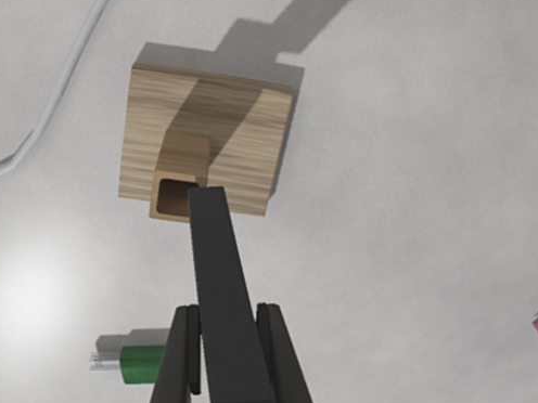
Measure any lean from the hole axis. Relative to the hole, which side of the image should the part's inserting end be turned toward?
Right
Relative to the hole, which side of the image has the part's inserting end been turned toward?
Left
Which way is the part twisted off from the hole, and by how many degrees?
Counterclockwise, 10°
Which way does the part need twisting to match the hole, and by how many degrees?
Clockwise, 10°
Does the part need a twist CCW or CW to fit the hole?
It needs a 10° twist CW.
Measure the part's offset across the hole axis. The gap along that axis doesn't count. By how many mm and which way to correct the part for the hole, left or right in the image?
8.4 mm left
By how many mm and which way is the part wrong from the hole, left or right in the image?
8.4 mm right
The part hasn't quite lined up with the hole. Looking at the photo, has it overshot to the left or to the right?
It has overshot to the right.
